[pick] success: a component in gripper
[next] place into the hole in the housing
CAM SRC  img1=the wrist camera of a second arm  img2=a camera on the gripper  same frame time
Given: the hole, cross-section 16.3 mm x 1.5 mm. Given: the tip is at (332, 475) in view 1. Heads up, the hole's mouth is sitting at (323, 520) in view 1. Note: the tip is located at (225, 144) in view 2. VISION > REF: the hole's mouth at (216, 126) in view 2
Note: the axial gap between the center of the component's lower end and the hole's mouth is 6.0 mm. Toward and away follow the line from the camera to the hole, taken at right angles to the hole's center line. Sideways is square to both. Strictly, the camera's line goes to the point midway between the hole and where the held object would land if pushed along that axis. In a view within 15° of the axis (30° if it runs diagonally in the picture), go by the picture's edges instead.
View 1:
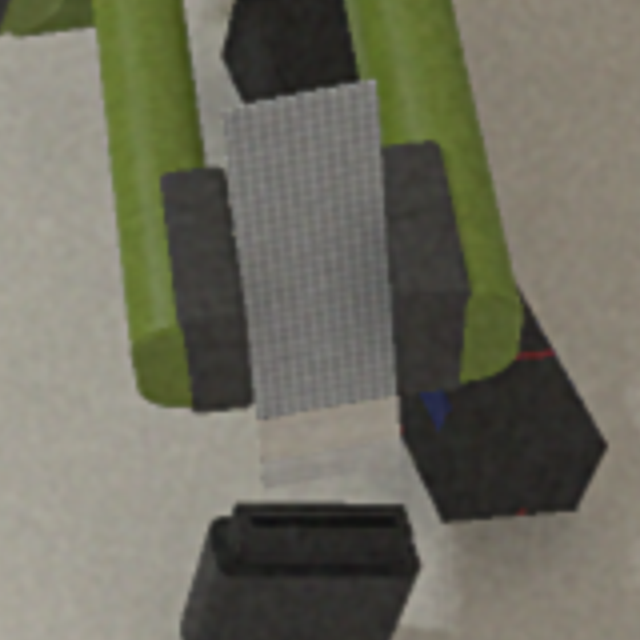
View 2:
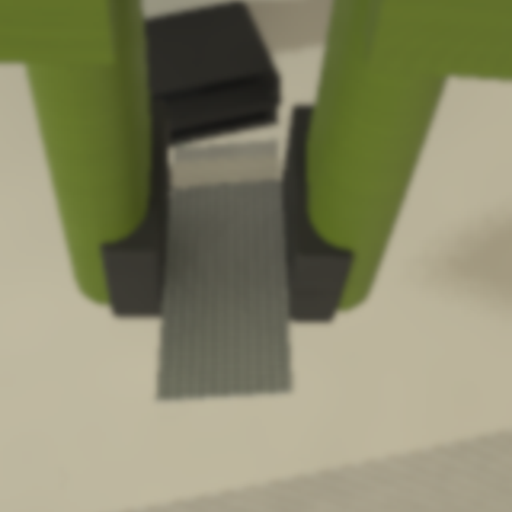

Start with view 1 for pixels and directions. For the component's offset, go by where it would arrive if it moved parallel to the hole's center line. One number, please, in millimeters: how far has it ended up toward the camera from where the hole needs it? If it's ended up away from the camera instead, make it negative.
-1 mm
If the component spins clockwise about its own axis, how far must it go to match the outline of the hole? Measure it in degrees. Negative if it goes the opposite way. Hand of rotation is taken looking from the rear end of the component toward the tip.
1
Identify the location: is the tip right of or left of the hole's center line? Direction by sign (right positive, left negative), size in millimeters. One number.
-1
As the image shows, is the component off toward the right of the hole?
No
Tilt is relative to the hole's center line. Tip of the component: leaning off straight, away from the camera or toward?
Toward
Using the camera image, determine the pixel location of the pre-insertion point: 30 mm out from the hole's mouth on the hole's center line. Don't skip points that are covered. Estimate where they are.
(387, 341)
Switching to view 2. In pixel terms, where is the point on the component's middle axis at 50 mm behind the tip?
(224, 394)
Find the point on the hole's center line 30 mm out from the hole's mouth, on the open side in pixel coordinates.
(271, 273)
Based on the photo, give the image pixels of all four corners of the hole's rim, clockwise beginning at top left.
(163, 134), (268, 111), (268, 118), (164, 141)
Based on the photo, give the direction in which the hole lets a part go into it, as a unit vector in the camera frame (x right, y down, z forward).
[-0.24, -0.80, 0.54]
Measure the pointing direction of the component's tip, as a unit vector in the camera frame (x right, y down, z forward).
[0.01, -0.72, 0.70]
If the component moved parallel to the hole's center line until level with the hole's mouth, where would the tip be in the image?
(215, 118)
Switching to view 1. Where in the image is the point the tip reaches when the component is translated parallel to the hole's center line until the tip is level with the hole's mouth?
(320, 508)
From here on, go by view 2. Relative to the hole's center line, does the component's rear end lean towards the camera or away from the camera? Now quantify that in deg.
Towards, 14 degrees
